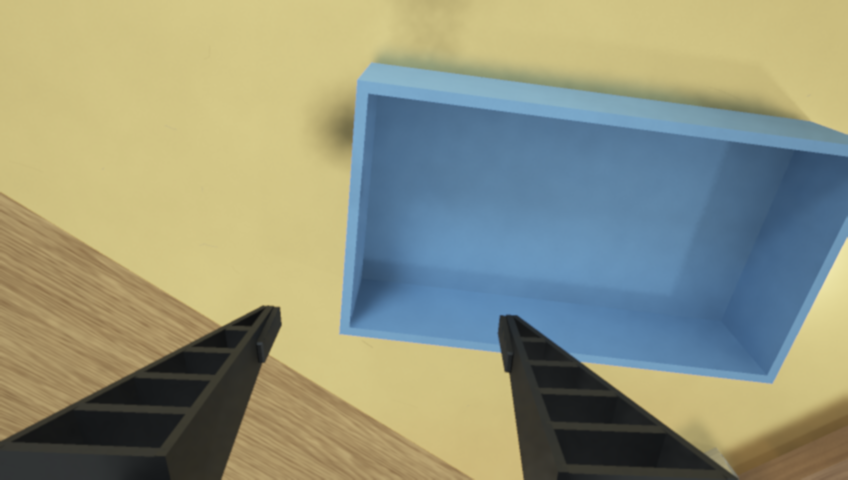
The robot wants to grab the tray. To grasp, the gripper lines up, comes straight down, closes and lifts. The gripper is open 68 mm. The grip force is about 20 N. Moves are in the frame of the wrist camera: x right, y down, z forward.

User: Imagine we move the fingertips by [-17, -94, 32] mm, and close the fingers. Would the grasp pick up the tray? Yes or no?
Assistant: No

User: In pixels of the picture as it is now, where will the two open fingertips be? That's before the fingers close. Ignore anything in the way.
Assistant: [258, 51] and [441, 58]

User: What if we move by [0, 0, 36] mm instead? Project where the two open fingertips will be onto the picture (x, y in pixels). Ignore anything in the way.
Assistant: [306, 302] and [485, 309]

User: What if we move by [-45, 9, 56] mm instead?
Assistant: [210, 317] and [373, 324]

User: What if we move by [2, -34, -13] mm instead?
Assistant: [275, 202] and [510, 212]

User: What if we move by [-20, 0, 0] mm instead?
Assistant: [218, 315] and [435, 323]
